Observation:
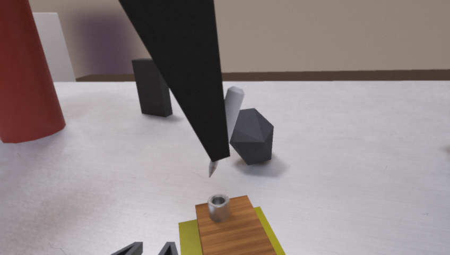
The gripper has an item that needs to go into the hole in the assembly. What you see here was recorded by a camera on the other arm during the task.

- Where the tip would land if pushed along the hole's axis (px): (211, 194)
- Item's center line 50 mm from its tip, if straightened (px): (199, 87)
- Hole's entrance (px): (218, 199)
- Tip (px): (209, 177)
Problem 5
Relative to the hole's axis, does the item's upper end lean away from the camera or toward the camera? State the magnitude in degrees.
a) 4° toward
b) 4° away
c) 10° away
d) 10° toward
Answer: b
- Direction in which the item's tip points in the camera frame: [-0.29, 0.92, 0.25]
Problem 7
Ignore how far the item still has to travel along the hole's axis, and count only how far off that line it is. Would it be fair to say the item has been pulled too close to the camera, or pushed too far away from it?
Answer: pushed
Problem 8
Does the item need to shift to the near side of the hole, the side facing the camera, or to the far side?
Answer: near
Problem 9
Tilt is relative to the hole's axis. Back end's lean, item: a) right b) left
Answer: a
